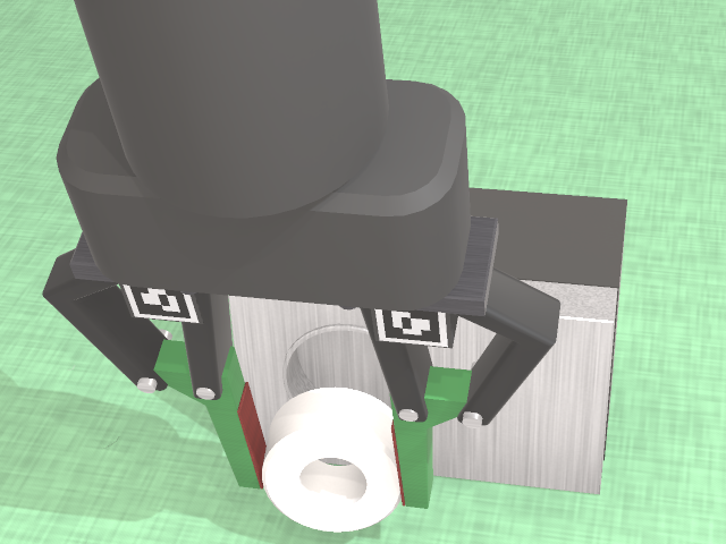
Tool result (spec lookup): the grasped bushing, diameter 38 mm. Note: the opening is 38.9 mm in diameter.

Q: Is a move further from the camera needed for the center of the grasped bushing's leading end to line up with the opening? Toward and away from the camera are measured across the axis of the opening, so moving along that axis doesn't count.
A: No

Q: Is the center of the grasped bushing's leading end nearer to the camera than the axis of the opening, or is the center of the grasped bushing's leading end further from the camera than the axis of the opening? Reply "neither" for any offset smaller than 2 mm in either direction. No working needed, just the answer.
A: Further
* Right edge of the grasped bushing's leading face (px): (404, 457)

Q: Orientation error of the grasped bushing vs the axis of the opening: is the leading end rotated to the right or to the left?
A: Left

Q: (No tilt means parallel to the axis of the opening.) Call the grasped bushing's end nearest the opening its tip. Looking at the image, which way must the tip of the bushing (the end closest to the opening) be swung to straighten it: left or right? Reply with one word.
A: right
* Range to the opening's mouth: 39.9 cm
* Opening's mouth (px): (352, 385)
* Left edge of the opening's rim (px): (288, 363)
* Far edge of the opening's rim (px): (337, 432)
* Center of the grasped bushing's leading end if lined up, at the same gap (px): (337, 432)
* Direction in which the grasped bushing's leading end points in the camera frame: [0.07, -0.56, 0.82]
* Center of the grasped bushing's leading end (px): (338, 441)
